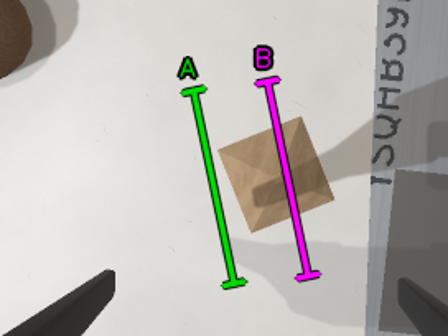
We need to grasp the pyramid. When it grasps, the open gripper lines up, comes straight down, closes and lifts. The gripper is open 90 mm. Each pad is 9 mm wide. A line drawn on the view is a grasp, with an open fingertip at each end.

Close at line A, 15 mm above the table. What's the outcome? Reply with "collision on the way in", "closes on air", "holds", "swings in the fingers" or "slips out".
closes on air
